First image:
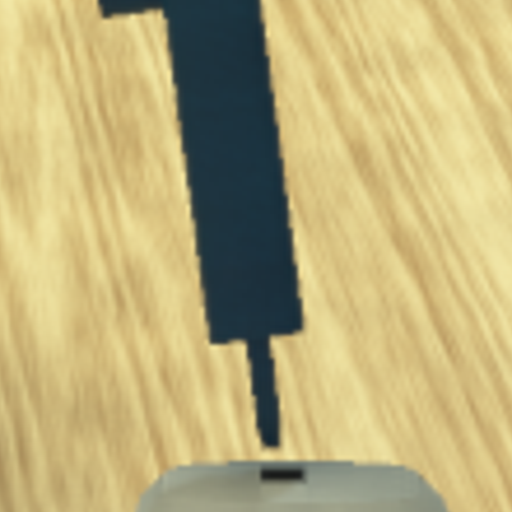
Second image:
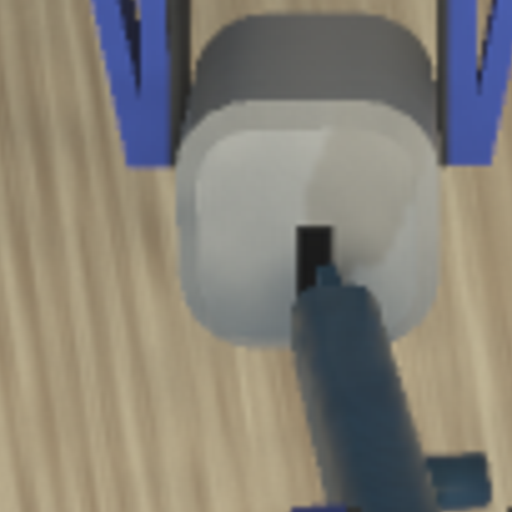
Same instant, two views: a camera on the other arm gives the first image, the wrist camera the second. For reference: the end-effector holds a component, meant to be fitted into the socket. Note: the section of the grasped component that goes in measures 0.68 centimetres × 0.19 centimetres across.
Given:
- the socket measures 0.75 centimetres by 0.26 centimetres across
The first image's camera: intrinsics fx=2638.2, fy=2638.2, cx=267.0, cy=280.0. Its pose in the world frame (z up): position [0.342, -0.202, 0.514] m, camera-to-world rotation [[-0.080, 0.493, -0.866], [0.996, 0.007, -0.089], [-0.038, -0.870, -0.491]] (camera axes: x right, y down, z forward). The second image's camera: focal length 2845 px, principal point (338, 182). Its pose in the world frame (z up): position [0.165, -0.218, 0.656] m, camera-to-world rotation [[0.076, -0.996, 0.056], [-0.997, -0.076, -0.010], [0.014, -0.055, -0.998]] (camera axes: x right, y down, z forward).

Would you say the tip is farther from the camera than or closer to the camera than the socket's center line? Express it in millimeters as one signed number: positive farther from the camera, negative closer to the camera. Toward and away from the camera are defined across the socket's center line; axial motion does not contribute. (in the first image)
1
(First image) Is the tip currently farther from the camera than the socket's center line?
yes
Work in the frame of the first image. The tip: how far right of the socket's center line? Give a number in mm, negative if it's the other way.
-1
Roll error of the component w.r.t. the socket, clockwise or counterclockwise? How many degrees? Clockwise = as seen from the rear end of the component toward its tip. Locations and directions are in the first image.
0°
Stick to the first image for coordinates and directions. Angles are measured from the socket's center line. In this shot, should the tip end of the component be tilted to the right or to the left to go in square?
It should be tilted to the left.
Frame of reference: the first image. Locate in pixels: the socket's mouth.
(283, 474)
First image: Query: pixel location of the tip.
(272, 445)
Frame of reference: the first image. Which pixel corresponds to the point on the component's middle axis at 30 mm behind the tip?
(220, 64)
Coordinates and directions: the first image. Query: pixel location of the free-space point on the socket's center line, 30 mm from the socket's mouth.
(283, 88)
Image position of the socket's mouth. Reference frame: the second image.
(315, 269)
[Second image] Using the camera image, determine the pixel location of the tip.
(324, 291)
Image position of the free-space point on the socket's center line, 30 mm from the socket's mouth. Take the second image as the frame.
(305, 420)
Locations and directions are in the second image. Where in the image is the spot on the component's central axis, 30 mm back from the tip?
(365, 446)
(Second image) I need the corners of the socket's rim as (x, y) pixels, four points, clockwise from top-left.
(299, 231), (329, 231), (330, 307), (301, 307)
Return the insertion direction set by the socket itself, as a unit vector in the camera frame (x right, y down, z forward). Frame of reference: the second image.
[0.02, -0.38, 0.93]
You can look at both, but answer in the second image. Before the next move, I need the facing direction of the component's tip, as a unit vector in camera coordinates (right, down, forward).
[-0.11, -0.38, 0.92]
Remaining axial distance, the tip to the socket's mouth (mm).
2 mm
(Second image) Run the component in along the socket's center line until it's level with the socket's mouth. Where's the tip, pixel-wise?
(324, 281)
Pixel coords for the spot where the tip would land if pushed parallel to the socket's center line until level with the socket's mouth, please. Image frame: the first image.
(272, 472)
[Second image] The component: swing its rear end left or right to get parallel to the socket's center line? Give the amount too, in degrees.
left, 8°
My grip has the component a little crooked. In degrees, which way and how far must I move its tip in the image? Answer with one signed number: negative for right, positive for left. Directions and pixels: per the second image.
-8°
